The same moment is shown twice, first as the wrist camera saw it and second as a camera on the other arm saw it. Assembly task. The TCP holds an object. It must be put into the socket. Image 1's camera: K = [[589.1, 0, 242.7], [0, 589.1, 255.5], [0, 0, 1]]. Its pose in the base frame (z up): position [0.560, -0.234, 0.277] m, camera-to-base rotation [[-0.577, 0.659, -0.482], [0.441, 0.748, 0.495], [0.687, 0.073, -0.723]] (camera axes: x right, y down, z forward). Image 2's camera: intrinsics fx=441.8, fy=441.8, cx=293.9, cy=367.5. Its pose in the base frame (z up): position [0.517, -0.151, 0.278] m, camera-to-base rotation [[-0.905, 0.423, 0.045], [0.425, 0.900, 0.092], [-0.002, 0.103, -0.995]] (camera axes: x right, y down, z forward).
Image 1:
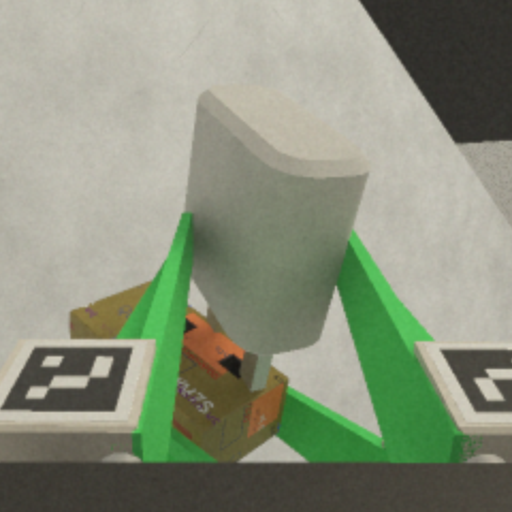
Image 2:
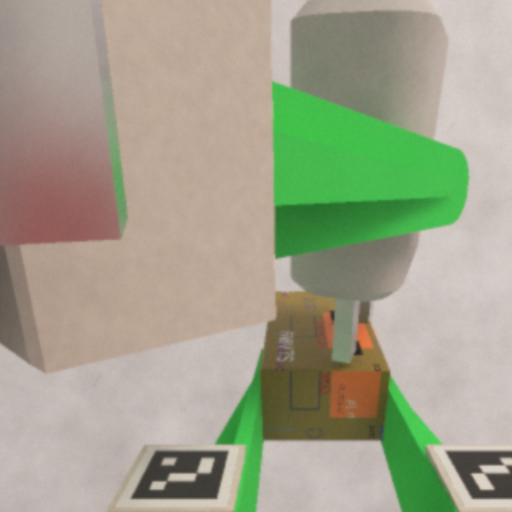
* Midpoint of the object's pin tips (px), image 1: (233,352)
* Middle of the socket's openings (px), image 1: (207,343)
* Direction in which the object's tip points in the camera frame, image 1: [-0.16, 0.84, 0.52]
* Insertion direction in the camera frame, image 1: [-0.11, 0.86, 0.49]
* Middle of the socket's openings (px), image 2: (344,330)
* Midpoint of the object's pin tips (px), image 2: (354,336)
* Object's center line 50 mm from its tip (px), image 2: (373,102)
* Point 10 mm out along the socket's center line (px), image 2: (346,294)
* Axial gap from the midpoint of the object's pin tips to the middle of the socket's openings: 1.8 mm
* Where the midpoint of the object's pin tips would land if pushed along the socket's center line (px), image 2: (353,343)
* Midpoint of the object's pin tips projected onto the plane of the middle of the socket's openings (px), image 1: (232,357)

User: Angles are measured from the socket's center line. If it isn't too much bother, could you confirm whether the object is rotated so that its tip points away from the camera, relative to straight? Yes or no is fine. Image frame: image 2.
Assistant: Yes

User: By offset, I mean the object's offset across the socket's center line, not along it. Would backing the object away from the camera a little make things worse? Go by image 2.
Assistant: No

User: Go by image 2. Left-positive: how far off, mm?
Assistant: -2.6 mm

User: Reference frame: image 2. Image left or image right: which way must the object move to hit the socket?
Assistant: Image left

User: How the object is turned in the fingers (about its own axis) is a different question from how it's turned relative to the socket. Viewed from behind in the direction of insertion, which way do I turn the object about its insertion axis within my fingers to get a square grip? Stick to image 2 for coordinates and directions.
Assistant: Clockwise

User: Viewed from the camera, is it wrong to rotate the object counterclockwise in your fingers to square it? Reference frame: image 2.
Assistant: Yes

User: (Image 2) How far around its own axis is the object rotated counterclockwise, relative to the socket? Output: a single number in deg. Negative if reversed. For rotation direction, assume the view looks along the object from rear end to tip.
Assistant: -19

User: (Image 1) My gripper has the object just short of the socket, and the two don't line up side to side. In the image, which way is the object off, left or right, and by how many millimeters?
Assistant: Right, 7.1 mm
